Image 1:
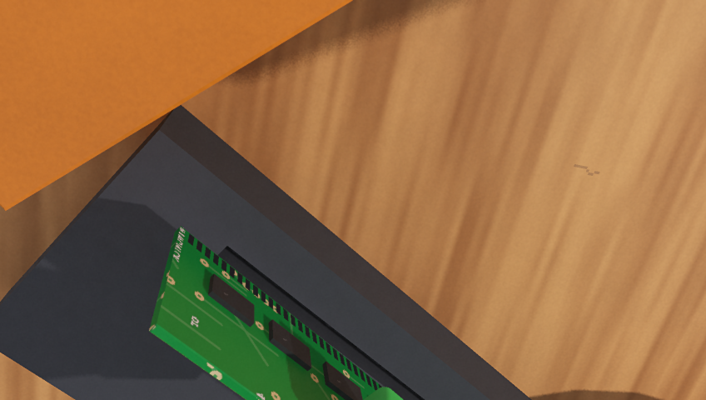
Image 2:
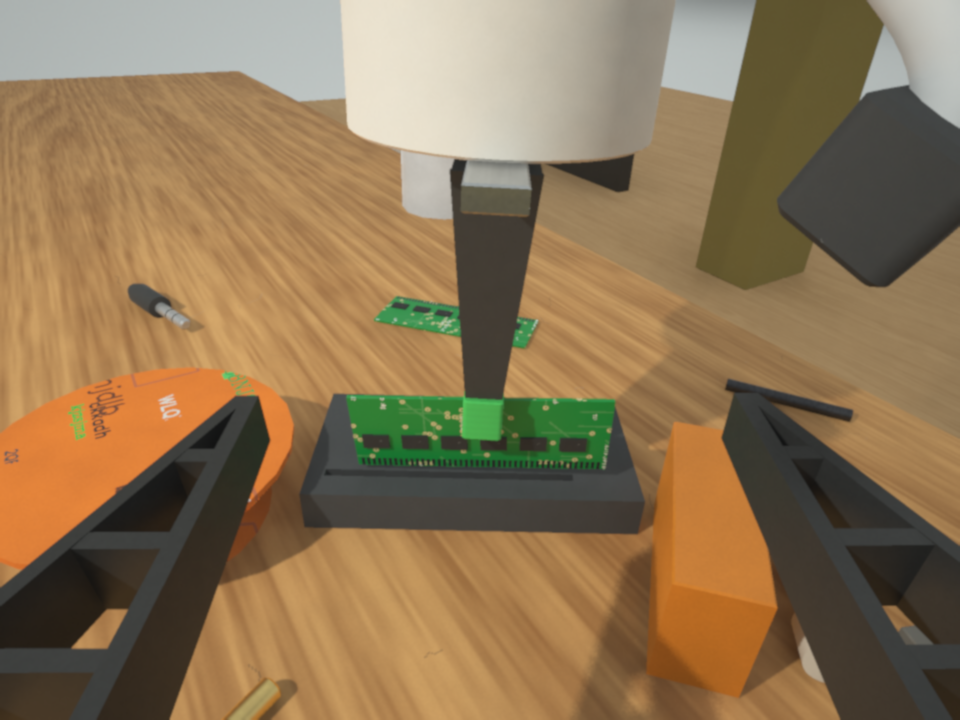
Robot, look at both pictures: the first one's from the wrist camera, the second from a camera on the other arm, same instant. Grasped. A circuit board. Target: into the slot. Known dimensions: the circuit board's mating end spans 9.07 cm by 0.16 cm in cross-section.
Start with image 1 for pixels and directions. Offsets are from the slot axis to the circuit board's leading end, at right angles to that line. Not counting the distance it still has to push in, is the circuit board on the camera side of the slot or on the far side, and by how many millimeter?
On the camera side, 9 mm.
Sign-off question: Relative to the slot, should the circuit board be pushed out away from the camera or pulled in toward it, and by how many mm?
Out away from the camera, 9 mm
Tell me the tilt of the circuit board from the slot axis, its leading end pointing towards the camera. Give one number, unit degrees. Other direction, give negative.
-2
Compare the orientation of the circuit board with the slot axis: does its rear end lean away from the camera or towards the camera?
towards
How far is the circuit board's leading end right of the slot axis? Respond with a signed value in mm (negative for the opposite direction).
-8
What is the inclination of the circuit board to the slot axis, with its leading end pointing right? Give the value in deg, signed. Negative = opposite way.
-6
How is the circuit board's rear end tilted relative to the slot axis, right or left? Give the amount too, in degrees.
right, 6 deg
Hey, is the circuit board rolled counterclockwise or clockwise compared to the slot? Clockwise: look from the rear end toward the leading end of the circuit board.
clockwise
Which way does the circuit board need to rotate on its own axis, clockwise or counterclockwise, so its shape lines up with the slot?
counterclockwise
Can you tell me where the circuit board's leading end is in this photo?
(346, 362)
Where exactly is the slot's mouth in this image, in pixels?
(384, 377)
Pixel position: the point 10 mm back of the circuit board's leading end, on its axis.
(353, 393)
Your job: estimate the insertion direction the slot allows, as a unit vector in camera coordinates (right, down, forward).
[-0.03, -0.42, 0.91]
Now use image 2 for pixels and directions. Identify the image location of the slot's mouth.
(449, 474)
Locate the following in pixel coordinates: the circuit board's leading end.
(481, 465)
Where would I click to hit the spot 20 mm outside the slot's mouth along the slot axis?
(449, 432)
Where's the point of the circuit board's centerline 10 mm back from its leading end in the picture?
(480, 446)
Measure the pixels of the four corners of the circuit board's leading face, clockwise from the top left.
(365, 461), (598, 466), (598, 469), (365, 465)
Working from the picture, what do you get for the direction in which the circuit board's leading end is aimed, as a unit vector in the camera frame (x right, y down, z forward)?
[0.01, 0.79, 0.62]
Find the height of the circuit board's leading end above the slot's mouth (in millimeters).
5 mm
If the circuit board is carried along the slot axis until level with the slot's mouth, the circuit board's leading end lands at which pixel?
(480, 475)
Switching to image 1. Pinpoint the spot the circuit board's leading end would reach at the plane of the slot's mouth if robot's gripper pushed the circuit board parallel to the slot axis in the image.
(346, 347)
